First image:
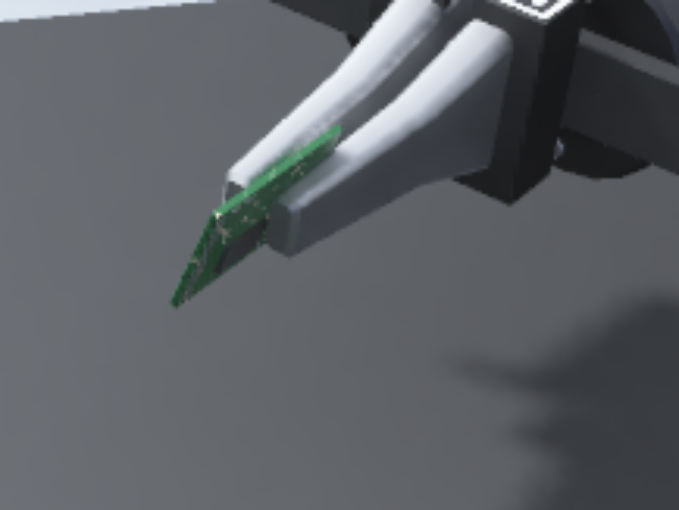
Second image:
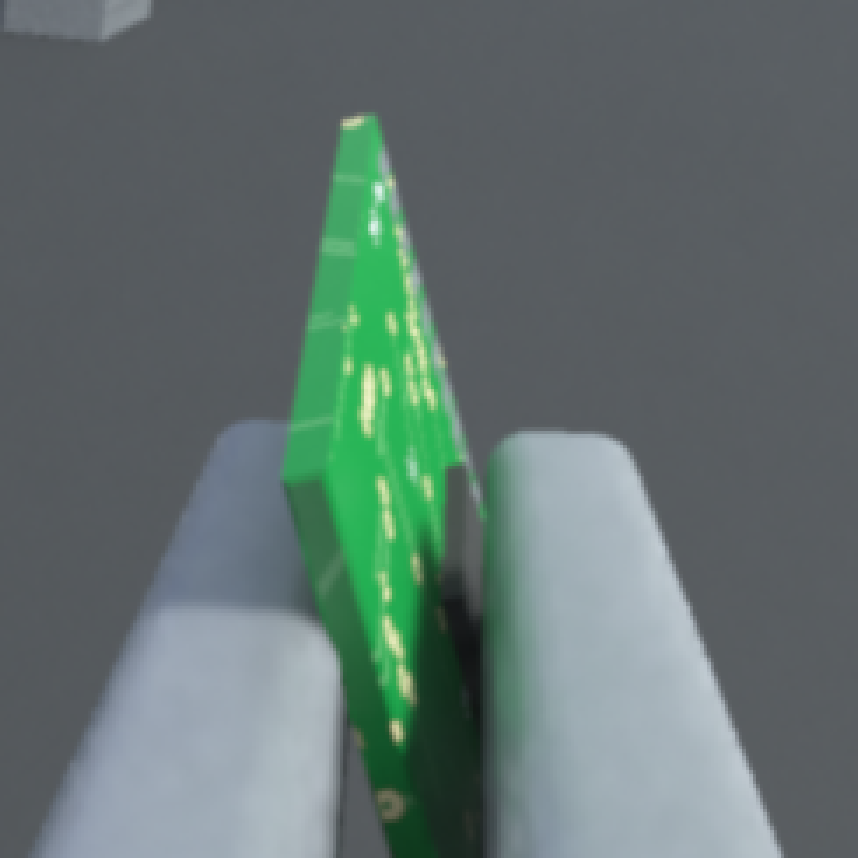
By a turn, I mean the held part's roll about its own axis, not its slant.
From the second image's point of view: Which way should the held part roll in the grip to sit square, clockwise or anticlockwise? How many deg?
clockwise, 16°

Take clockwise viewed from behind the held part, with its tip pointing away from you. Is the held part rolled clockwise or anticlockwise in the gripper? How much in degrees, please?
anticlockwise, 16°

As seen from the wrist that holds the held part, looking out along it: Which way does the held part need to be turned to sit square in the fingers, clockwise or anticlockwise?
clockwise

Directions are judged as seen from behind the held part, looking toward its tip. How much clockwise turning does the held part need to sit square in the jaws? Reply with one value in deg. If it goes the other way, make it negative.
+16
